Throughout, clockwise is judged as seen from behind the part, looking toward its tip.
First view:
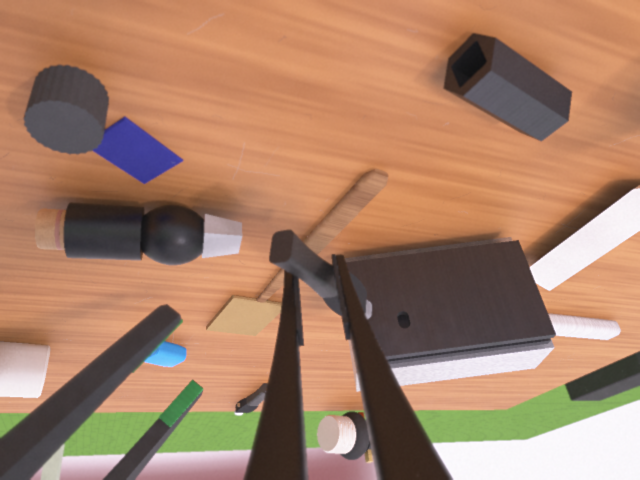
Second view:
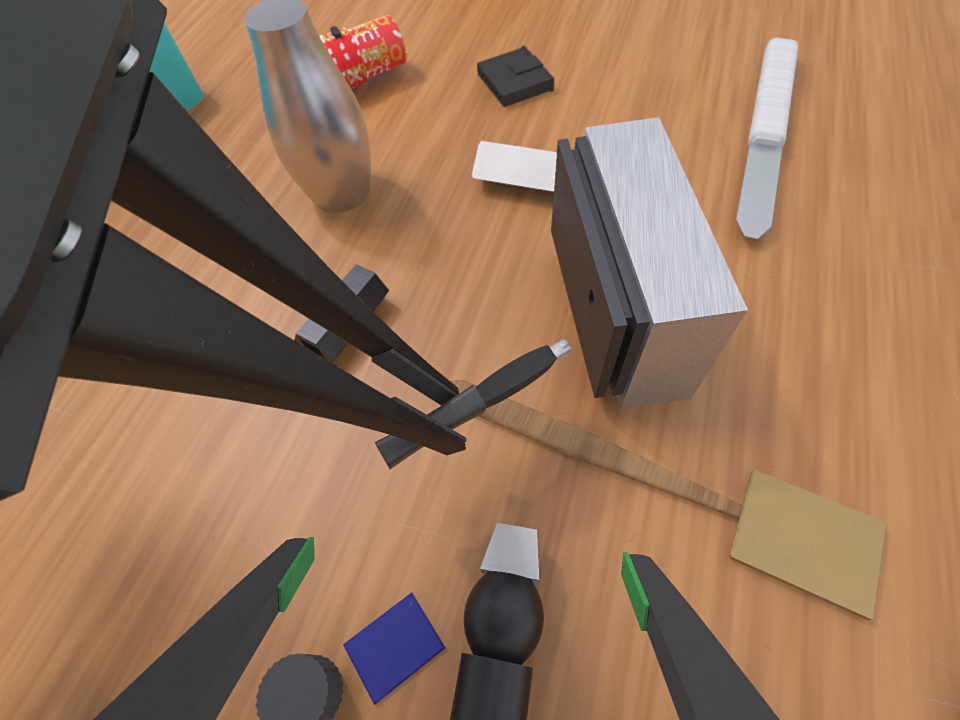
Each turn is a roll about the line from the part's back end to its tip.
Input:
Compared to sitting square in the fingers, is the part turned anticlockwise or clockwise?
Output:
Clockwise

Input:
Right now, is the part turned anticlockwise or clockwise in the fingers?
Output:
Clockwise
